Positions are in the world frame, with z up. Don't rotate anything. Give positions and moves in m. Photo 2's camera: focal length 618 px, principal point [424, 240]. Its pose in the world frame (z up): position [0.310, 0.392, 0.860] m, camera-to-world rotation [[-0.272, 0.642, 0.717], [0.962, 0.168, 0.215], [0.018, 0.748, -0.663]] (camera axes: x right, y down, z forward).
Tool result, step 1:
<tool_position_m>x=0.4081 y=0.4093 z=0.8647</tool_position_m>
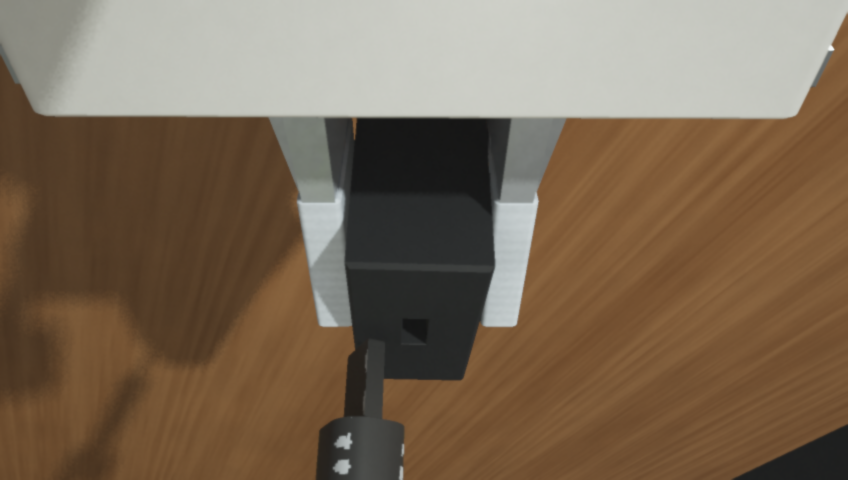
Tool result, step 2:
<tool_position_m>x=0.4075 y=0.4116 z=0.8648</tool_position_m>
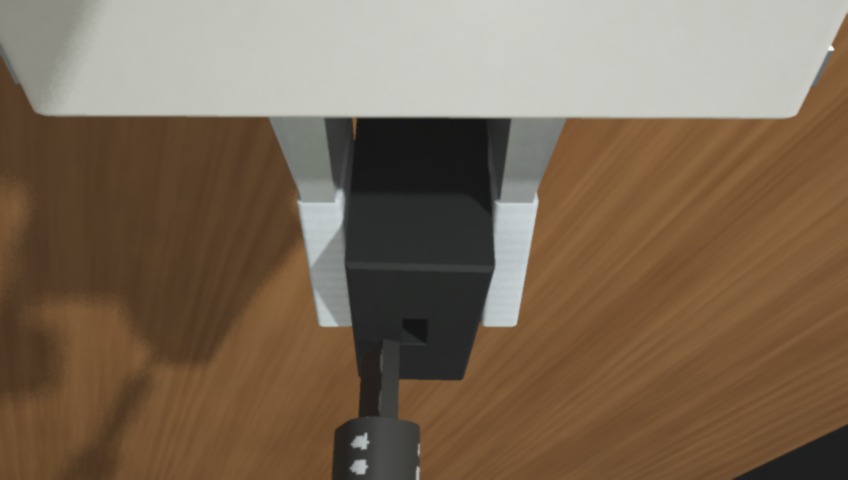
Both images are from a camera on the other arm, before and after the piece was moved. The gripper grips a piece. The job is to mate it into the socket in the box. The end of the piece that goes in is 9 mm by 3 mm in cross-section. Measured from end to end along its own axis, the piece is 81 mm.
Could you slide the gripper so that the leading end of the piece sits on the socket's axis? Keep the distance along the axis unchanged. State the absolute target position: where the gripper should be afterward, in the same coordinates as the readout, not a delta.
x=0.4052 y=0.4169 z=0.8651
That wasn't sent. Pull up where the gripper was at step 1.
x=0.4081 y=0.4093 z=0.8647
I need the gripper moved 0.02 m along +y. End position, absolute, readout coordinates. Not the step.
x=0.4075 y=0.4316 z=0.8648
